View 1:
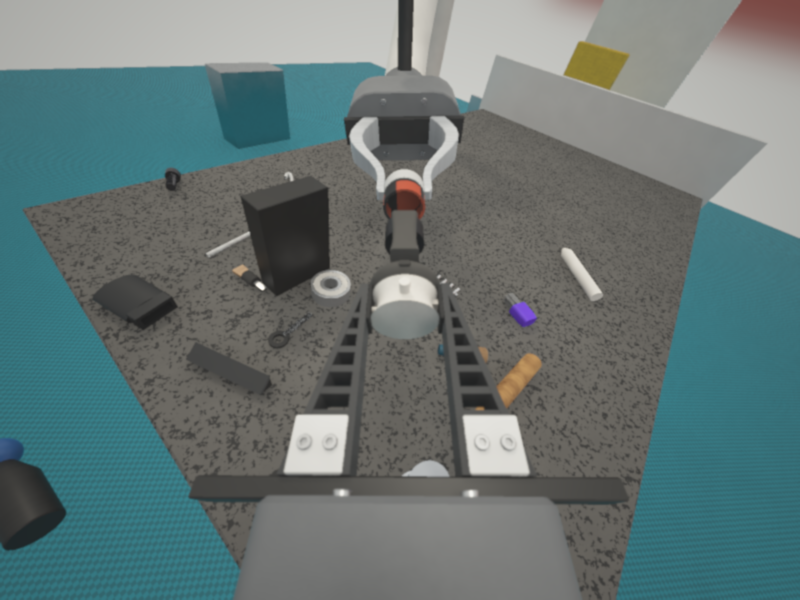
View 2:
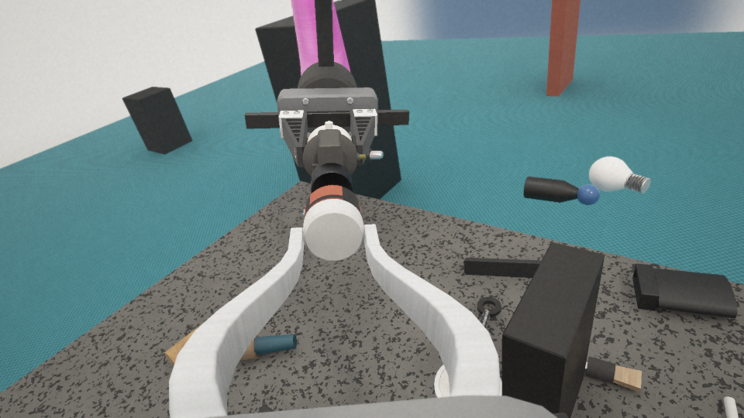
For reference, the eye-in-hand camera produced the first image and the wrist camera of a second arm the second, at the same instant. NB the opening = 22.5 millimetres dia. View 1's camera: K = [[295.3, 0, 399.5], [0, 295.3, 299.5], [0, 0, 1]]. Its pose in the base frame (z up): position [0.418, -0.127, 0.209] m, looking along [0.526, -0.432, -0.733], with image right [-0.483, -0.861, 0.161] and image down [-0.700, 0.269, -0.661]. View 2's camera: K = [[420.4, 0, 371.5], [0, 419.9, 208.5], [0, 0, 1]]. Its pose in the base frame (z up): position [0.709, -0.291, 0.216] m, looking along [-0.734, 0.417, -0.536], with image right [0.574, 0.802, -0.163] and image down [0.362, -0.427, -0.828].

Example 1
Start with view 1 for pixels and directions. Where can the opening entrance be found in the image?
(404, 208)
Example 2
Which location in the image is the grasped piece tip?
(404, 228)
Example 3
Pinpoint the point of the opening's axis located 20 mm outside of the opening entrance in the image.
(404, 228)
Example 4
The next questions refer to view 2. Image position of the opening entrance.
(332, 210)
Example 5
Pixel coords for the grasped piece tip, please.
(331, 191)
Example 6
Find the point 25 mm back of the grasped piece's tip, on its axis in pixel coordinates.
(331, 171)
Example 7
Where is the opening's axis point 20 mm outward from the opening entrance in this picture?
(332, 191)
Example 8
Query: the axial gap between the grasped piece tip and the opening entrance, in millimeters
20.2 mm
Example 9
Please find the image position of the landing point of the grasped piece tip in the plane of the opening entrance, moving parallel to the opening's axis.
(332, 209)
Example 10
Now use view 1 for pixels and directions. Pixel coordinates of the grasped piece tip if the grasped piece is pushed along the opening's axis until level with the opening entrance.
(404, 208)
